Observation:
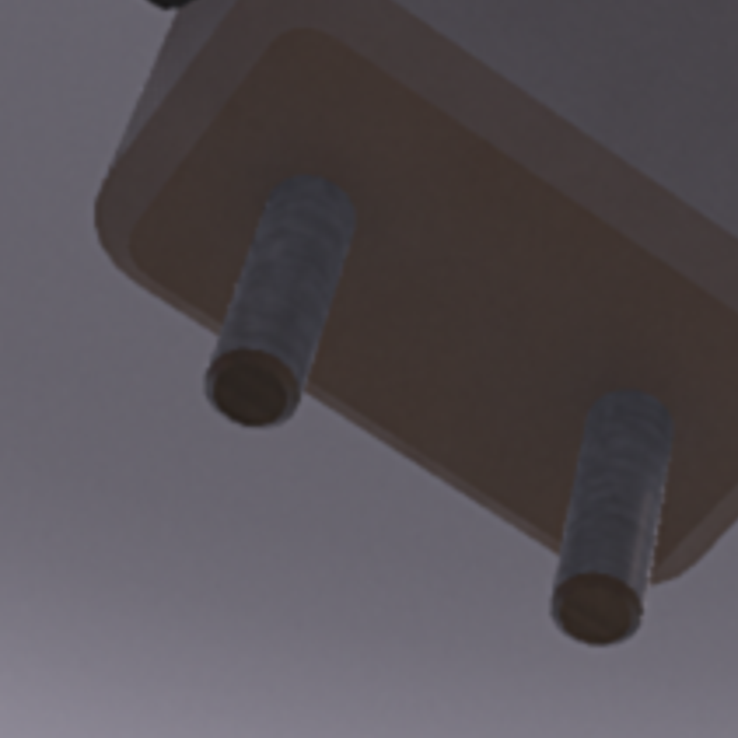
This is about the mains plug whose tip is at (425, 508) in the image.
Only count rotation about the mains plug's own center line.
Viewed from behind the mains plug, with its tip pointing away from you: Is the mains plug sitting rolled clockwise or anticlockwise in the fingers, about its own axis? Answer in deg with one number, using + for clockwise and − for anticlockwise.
1.8
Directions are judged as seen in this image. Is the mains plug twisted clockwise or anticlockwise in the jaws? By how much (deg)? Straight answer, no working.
anticlockwise, 1.8°
